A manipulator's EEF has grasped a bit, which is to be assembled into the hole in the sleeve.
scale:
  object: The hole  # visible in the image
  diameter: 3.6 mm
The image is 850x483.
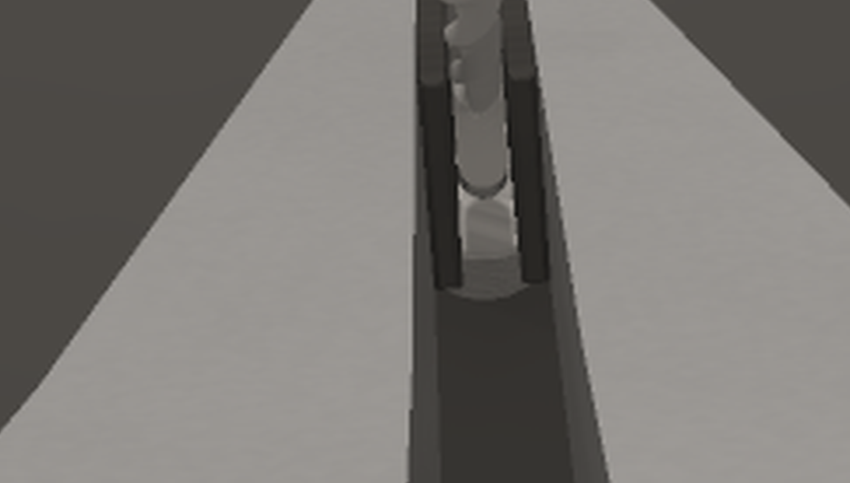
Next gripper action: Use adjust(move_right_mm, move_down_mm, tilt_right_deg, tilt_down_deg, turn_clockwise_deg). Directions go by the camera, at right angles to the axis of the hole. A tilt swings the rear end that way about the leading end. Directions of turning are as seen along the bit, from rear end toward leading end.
adjust(0.0, 0.0, 1, 1, 0)
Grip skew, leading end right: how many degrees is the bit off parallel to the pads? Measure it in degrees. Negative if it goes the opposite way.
0
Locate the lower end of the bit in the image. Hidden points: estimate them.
(482, 164)
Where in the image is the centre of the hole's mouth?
(482, 173)
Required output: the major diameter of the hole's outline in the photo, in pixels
51 px
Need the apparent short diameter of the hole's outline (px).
51 px
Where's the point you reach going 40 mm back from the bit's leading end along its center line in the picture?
(470, 6)
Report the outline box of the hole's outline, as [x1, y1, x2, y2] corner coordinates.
[457, 147, 508, 198]
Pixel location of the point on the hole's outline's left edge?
(457, 173)
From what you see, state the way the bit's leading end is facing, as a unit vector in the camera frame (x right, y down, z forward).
[0.04, 0.36, 0.93]
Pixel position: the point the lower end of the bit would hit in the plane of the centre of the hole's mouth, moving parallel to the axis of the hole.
(483, 172)
